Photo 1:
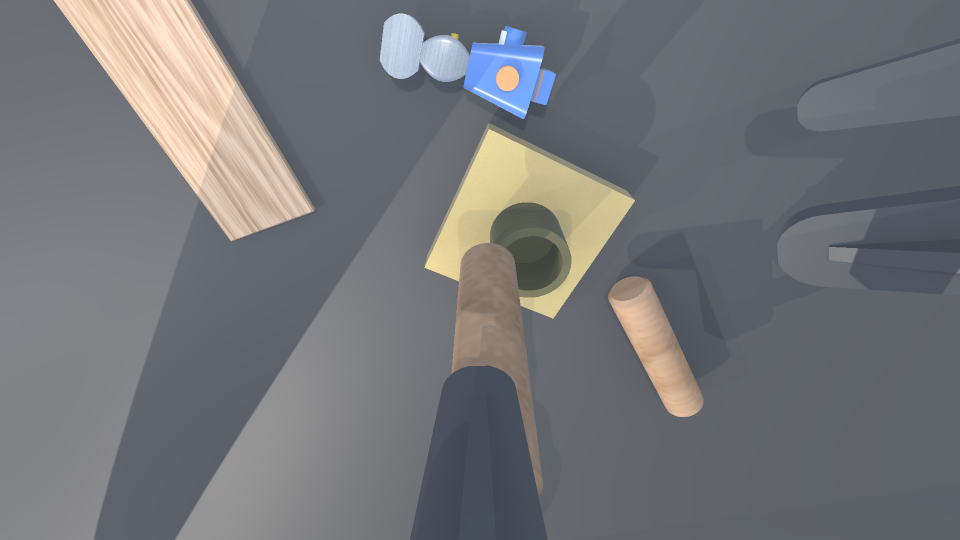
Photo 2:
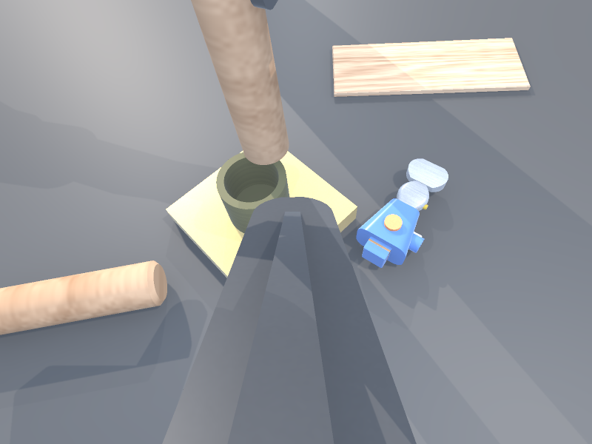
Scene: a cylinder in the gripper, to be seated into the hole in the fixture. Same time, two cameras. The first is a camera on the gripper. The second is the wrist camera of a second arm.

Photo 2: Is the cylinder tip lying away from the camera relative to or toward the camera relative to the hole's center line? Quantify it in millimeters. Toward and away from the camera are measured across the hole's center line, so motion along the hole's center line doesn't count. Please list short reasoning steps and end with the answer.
Photo 2: tip at (266, 149), hole at (251, 178)
Photo 1: tip at (487, 264), hole at (531, 264)
Let g be the gap along the axis, d the offset away from photo 2's camera, and s the offset to the right in photo 2
s ≈ 9.9 mm
In photo 2 it looks 10.9 mm out along the axis: 0.59 g + 0.81 d - 0.04 s = 10.9
In photo 1 it looks -16.3 mm across the axis (right is positive): -0.93 d - 0.36 s = -16.3
Solving: g = 0.3 mm, d = 13.7 mm
Answer: Away, 13.7 mm
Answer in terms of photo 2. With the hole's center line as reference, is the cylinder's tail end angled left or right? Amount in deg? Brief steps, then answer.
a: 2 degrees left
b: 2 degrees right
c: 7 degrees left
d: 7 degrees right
Tip at (266, 149)
50 mm back along its center line: (242, 54)
If it were straight, that would be at (247, 56)
The difference has a component of 4.8 px left
At about 2.91 px/mm, that's 4.8 / 2.91 = 1.6 mm
Its tail end leans asin(1.6 / 50) = 2° that way, so its tip points right
Answer: a
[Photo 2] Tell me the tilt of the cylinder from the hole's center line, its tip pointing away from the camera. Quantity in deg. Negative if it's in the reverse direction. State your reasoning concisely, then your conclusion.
If it were straight, the cylinder would be seen about 40° from end-on
It's seen about 41° from end-on
Its tail end leans 41 - 40 = 1° away from the camera, so its tip points toward the camera
Answer: -1
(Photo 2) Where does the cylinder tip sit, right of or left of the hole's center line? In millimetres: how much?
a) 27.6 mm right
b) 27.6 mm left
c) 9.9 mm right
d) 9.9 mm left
c
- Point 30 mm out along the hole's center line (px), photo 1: (540, 309)
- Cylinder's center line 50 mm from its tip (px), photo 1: (489, 356)
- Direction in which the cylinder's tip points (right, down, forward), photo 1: [0.00, -0.54, 0.84]
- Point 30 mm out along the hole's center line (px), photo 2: (237, 132)
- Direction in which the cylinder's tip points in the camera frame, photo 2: [0.10, 0.48, 0.87]
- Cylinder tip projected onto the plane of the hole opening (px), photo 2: (266, 149)
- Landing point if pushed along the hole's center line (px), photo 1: (487, 263)
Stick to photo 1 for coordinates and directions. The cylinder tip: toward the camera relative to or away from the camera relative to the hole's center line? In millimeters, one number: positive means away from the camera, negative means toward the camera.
-2.7
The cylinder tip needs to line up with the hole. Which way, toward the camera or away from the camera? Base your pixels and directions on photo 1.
Away
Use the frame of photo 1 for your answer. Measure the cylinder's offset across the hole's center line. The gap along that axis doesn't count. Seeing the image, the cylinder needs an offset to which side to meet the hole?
The right
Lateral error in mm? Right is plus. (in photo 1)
-16.7 mm
